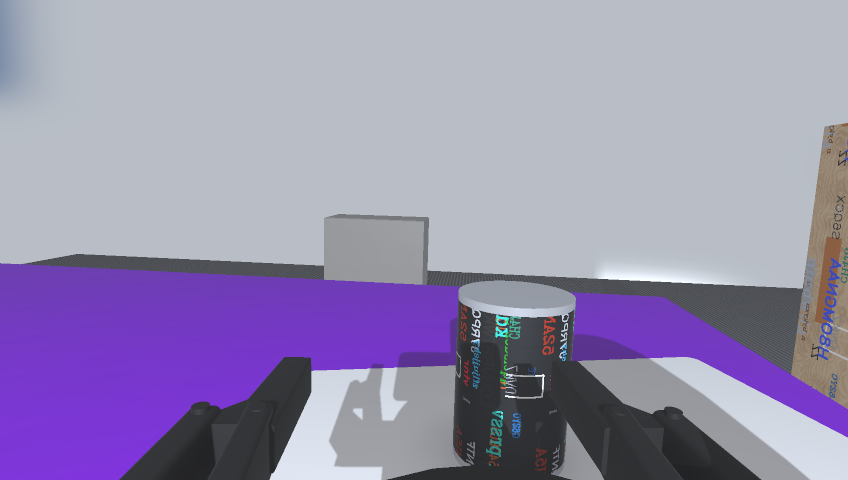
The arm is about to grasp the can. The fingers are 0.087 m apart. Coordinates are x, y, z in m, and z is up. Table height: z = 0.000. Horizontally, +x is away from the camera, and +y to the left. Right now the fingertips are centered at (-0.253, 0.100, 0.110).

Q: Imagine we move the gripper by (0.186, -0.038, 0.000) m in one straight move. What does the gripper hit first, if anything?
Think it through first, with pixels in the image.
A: Path of the gripper's tip: (432, 377) to (477, 275)
Height above the table: 0.110 m to 0.110 m
After 0.099 m, a finger hits the can at (539, 308).
Answer: The can

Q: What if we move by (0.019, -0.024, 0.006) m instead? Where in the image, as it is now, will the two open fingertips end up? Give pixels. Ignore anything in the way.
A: (382, 342) and (597, 345)

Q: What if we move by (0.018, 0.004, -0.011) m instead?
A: (312, 382) and (527, 384)

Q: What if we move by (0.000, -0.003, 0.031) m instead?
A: (319, 291) and (564, 296)

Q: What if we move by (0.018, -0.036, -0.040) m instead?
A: (410, 454) and (620, 456)
